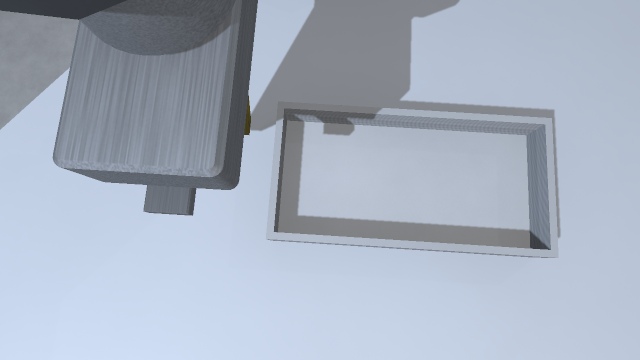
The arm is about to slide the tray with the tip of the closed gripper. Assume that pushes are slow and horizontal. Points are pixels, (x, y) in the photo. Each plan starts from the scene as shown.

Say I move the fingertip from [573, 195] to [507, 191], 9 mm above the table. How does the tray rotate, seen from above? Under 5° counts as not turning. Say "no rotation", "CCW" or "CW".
no rotation

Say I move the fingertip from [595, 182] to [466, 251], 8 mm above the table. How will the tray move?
It slides, and turns clockwise by about 20° (seen from above).

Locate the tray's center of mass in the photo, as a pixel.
[406, 182]

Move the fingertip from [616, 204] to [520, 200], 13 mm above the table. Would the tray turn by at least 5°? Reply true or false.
false

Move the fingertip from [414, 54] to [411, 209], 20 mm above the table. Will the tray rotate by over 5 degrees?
No

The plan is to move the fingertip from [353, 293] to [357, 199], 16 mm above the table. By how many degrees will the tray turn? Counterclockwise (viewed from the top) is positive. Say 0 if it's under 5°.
-17

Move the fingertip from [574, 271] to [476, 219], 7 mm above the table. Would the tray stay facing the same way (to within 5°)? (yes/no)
yes

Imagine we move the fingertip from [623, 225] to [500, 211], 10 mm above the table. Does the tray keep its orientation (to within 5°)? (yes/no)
yes

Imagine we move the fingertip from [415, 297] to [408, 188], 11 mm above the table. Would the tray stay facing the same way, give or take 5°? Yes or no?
Yes

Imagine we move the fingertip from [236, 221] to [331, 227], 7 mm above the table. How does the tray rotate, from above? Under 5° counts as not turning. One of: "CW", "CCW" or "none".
CCW

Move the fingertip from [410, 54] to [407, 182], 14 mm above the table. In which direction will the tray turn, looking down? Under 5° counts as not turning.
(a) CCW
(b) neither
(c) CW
b
